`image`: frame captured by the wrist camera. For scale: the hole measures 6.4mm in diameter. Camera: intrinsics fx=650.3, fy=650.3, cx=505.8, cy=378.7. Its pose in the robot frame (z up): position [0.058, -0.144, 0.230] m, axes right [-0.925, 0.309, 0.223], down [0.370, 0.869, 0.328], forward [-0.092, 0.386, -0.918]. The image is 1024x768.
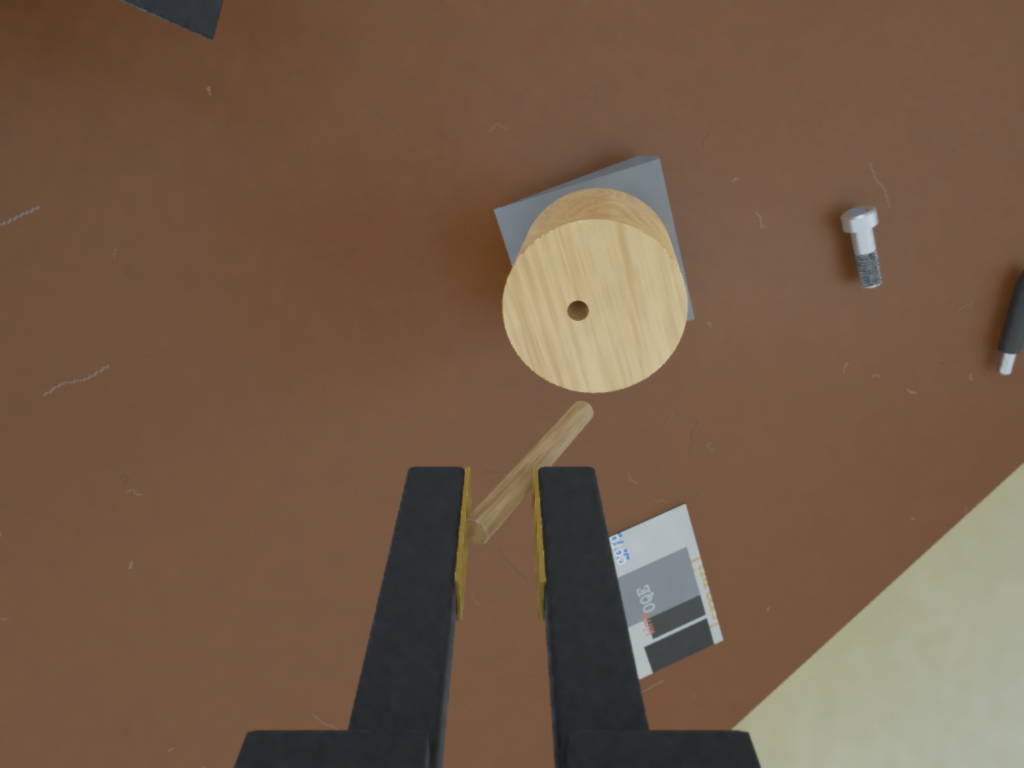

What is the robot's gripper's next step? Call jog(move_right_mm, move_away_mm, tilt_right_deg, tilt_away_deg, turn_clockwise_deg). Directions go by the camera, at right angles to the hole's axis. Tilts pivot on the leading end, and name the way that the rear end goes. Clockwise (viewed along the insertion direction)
jog(-4.0, -17.2, 20, 1, 0)

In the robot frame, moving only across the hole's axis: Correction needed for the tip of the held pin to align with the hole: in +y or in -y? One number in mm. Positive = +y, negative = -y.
-17.6

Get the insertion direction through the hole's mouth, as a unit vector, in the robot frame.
[-0.37, 0.00, -0.93]

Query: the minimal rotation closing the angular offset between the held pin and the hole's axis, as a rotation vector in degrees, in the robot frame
[-7, -18, 3]

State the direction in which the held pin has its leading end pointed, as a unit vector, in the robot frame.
[-0.64, 0.13, -0.76]

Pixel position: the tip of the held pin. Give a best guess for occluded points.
x=583, y=410

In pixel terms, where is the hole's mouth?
x=578, y=310

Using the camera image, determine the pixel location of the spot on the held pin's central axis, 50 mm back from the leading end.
x=492, y=512

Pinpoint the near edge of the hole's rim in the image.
x=578, y=300

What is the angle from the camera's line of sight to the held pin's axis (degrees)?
34 degrees

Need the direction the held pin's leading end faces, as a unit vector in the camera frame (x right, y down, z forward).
[0.46, -0.37, 0.80]

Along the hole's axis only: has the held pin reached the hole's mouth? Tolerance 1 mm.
No

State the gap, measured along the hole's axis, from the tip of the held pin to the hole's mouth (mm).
28.5 mm

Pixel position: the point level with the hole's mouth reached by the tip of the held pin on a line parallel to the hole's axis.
x=586, y=365
